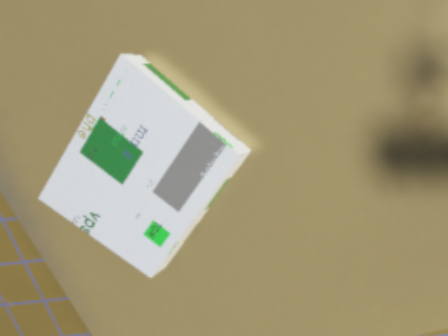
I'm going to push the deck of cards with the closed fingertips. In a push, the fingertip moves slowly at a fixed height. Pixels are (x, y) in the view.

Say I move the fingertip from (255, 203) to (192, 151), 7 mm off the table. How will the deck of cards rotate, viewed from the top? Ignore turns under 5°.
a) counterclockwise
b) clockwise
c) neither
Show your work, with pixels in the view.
In the view, it goes mostly left.
The center of mass is at (146, 174).
The push's line passes above the center of mass.
Pushing left, above the center of mass, turns it counterclockwise.
Answer: a
